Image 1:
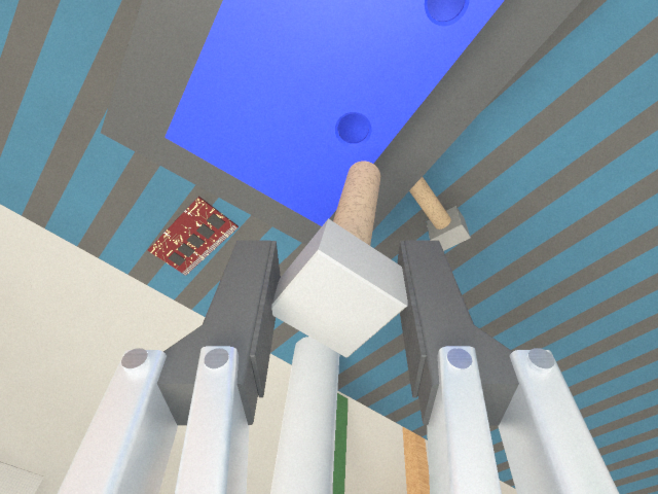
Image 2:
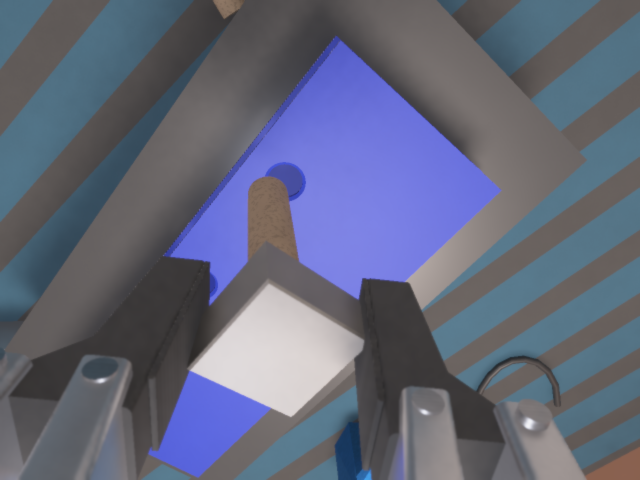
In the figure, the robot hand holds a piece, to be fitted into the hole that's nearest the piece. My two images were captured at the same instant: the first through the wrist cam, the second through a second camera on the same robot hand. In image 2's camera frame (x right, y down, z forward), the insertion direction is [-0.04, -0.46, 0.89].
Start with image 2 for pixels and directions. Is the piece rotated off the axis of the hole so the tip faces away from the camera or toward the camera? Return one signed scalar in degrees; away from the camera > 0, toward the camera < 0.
-2

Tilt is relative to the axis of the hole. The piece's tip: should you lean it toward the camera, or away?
away

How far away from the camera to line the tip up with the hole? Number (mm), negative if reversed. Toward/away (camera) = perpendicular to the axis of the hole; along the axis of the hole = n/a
5.8

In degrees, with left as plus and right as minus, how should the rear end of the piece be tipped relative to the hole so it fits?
+6°

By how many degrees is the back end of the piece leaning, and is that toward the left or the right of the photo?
6°, toward the right.
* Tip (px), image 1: (364, 176)
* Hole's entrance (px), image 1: (353, 130)
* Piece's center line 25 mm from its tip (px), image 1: (356, 209)
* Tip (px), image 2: (267, 195)
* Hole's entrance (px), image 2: (284, 182)
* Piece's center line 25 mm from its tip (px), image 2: (271, 233)
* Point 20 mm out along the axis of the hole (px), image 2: (283, 202)
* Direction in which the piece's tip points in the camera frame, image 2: [-0.13, -0.51, 0.85]
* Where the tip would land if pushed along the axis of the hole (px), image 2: (272, 165)
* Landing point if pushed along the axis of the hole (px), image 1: (364, 143)
